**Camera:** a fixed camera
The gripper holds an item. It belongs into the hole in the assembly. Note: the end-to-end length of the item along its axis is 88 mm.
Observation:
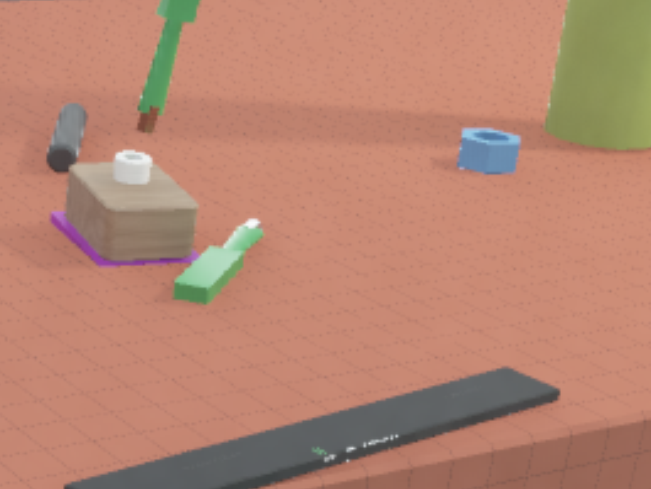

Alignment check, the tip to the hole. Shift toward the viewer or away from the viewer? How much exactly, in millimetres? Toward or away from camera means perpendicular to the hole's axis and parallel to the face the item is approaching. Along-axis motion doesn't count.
Hard to tell from this view: probably between 9.0 mm toward and 3.0 mm away. I'd look again from closer, or from another side.
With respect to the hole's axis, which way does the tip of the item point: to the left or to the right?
Left
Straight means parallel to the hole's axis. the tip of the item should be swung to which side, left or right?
right
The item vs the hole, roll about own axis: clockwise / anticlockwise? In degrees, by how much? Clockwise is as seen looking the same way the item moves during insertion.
Unclear from this view: somewhere between 24° clockwise and 34° anticlockwise. I'd look again from closer, or from another side.
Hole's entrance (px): (133, 157)
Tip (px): (144, 130)
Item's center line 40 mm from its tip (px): (173, 23)
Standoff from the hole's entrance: 9.2 mm
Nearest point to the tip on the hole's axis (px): (136, 132)
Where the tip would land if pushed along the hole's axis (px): (141, 154)
